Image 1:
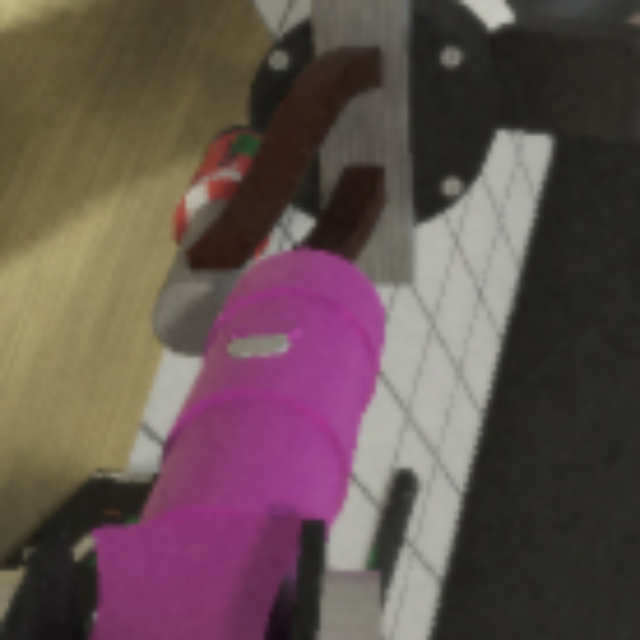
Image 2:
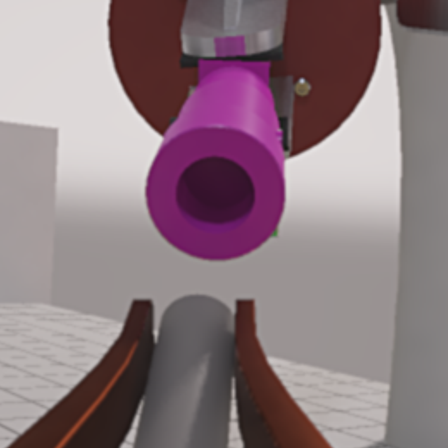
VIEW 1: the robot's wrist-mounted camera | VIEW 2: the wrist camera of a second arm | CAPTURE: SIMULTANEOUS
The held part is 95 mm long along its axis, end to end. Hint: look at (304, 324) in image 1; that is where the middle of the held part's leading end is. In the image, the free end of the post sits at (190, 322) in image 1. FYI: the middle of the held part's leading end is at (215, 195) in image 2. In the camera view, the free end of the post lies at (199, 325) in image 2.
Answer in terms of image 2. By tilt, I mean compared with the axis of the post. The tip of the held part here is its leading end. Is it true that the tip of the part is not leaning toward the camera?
No
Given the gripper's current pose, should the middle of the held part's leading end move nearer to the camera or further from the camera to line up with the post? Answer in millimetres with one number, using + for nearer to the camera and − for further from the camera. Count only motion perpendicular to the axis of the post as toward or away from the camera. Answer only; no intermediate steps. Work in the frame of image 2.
-18
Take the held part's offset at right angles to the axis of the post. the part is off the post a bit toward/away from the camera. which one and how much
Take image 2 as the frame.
toward, 18 mm
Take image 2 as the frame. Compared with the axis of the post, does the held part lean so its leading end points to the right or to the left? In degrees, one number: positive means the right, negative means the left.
-1
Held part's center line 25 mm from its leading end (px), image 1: (279, 397)
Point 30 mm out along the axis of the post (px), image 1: (165, 403)
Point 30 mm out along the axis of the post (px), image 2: (210, 245)
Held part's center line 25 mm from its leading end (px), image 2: (223, 156)
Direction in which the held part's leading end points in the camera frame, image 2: [-0.03, 0.40, -0.92]
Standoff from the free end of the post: 11 mm
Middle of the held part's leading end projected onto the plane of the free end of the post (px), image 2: (210, 223)
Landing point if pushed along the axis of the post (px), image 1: (307, 298)
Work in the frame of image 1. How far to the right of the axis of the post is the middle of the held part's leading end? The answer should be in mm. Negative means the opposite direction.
16
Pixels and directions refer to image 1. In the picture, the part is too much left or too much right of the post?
Too much right
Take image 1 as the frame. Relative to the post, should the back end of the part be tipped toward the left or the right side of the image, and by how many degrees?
Toward the right side, 5 degrees
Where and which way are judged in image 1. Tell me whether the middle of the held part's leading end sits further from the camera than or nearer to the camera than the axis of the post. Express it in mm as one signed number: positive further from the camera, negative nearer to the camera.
-7
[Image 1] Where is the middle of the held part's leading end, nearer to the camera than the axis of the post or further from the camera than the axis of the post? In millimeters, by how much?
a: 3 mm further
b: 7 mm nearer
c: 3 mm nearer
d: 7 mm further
b
